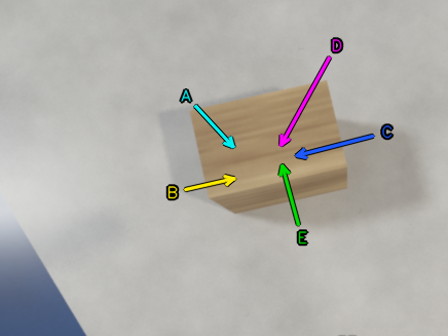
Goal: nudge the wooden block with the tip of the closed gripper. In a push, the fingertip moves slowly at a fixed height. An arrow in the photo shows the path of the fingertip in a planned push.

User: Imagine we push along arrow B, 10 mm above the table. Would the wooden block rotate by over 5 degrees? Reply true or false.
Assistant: false
